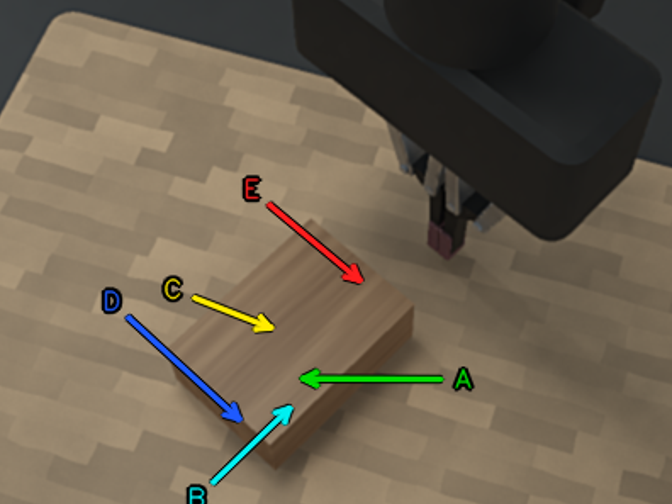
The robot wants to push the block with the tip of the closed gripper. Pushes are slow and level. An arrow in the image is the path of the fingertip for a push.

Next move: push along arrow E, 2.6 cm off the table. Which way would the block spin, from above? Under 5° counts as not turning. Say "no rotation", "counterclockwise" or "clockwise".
clockwise
